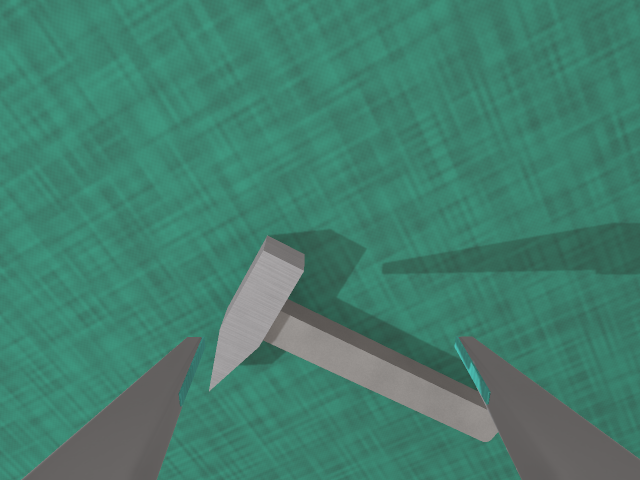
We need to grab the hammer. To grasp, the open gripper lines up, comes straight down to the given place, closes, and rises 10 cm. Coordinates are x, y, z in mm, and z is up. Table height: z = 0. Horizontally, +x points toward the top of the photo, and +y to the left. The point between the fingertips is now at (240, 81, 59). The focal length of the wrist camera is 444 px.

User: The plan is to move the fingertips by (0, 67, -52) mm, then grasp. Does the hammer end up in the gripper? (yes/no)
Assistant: yes

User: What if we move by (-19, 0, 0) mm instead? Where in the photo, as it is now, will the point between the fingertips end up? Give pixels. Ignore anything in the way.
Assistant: (330, 379)

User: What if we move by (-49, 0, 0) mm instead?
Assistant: (330, 434)

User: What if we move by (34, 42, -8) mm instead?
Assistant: (229, 261)

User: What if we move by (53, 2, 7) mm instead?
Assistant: (327, 228)

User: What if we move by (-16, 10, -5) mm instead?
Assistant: (306, 366)

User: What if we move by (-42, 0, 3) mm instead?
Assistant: (330, 426)

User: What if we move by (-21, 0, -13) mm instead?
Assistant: (329, 365)
